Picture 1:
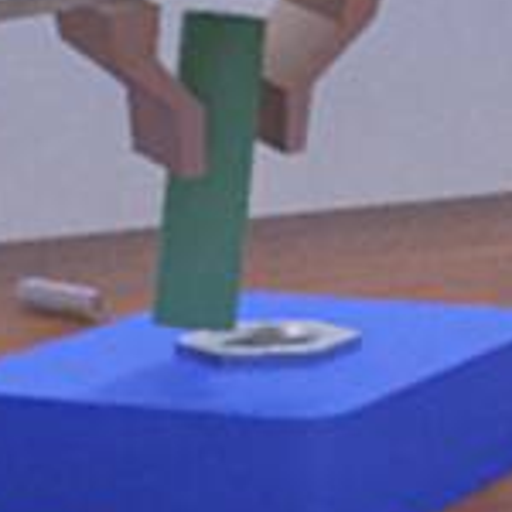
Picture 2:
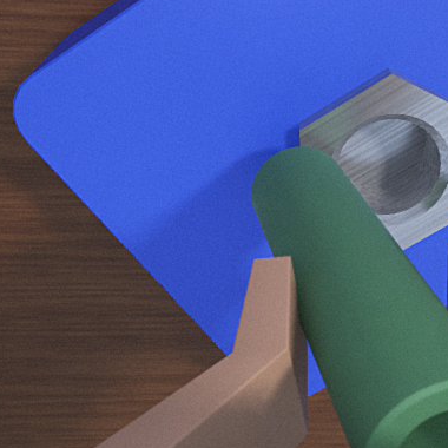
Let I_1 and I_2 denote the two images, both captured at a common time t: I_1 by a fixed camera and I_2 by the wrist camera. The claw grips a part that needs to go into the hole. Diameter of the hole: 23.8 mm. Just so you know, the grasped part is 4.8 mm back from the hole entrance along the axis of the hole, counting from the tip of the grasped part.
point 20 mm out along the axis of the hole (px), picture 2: [408, 216]
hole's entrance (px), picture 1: [268, 336]
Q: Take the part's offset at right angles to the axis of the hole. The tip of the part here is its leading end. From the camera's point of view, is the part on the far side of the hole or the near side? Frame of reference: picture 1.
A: The near side
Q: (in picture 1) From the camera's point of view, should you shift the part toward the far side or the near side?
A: The far side
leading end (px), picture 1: [193, 328]
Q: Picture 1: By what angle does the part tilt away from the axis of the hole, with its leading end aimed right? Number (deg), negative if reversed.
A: -8
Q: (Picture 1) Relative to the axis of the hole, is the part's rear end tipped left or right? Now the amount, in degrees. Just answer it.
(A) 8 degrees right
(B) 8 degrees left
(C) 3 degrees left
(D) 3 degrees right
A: A
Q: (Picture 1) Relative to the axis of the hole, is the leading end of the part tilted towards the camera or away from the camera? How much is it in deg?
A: towards, 7 degrees
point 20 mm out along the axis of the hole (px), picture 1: [265, 255]
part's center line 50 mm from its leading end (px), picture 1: [214, 119]
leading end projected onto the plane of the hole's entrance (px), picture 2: [297, 180]
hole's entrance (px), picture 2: [390, 172]
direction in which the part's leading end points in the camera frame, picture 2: [-0.26, -0.40, 0.88]
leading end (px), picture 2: [298, 191]
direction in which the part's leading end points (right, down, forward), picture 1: [-0.10, 0.99, 0.03]
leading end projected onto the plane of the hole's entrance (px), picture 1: [194, 347]
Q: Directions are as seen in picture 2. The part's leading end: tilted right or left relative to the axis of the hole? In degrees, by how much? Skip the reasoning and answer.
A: left, 10 degrees
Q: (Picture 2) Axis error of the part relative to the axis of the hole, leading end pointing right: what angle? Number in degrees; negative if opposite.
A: -10
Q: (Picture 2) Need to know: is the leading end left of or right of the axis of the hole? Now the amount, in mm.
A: left, 20.4 mm
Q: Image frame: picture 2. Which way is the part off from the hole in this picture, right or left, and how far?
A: Left, 20.4 mm
